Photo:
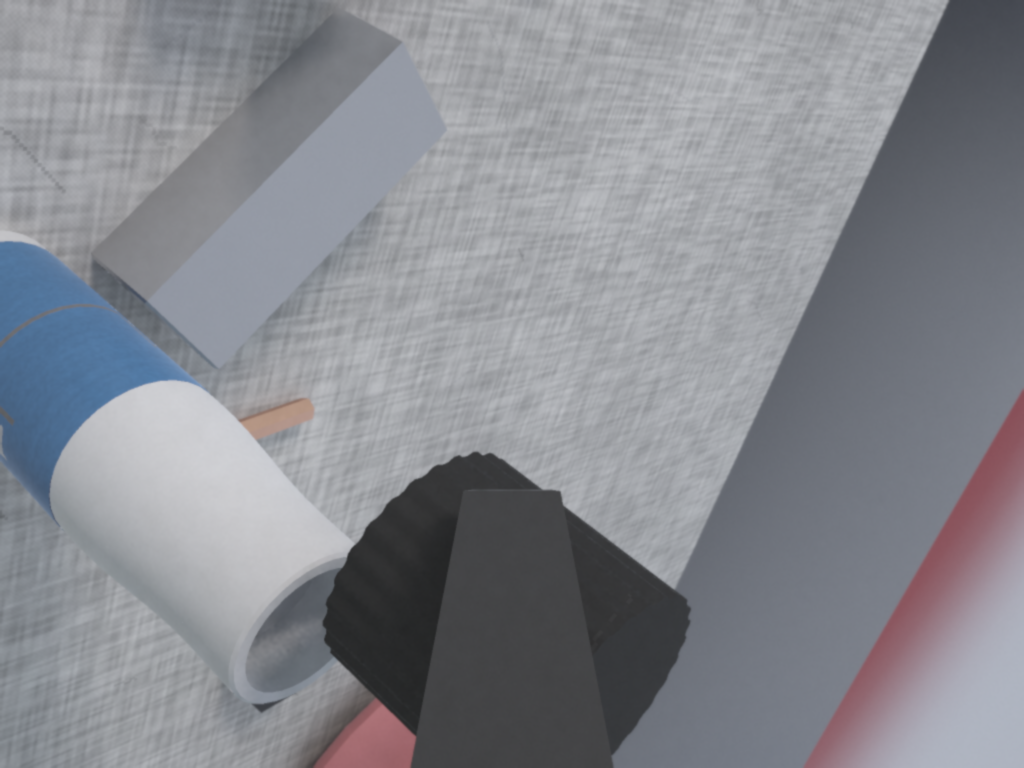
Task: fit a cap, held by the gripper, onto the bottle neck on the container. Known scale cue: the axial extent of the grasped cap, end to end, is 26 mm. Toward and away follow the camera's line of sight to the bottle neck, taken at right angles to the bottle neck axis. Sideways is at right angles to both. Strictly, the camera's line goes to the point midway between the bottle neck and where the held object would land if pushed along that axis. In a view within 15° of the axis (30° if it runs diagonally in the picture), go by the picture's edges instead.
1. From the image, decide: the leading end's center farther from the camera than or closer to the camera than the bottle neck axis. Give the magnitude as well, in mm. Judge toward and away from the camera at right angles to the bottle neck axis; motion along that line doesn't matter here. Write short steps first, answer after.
Leading end at [423, 559], bottle neck at [309, 630]
Gap along the axis ≈ 11.7 mm
Pushed straight on, it lands at [356, 500]
Its miss has a component of 54.0 px closer to the camera
Scale that way ≈ 4.32 px/mm
Offset = 54.0 / 4.32 = 12.5 mm
=> Closer, 12.5 mm
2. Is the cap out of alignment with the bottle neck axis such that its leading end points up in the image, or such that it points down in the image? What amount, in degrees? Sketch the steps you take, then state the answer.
Leading end at [423, 559]
10 mm back along its center line: [486, 613]
If it were straight, that would be at [485, 613]
The difference has a component of 0.6 px up in the image
At about 9.46 px/mm, that's 0.6 / 9.46 = 0.1 mm
Its back end leans asin(0.1 / 10) = 1° that way, so its leading end points down in the image
=> Down, 1 degree
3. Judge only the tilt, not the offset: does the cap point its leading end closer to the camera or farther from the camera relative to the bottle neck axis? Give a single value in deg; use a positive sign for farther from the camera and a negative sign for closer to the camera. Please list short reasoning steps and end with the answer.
Leading end at [423, 559]
10 mm back along its center line: [486, 613]
If it were straight, that would be at [485, 613]
The difference has a component of 0.5 px farther from the camera
At about 3.87 px/mm, that's 0.5 / 3.87 = 0.1 mm
Its back end leans asin(0.1 / 10) = 1° that way, so its leading end points closer to the camera
=> -1
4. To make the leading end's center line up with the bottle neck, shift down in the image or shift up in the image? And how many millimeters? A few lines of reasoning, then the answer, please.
Leading end at [423, 559], bottle neck at [309, 630]
Gap along the axis ≈ 11.7 mm
Pushed straight on, it lands at [356, 500]
Its miss has a component of 126.8 px up in the image
Scale that way ≈ 8.58 px/mm
Offset = 126.8 / 8.58 = 14.8 mm
=> Down, 14.8 mm
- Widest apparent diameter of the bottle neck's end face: 185 px
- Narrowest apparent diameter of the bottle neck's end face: 89 px
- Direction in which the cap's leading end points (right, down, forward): [-0.71, -0.51, 0.49]
